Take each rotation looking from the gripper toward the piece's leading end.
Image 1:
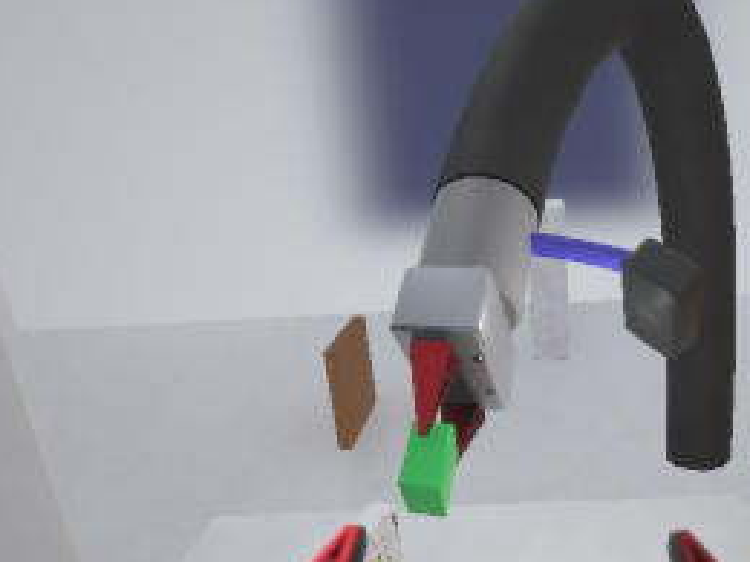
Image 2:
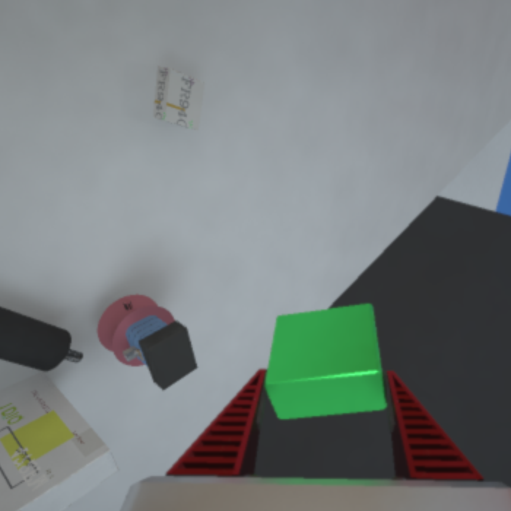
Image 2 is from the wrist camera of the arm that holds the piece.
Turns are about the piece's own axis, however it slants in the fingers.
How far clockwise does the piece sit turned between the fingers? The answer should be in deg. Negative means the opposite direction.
-11
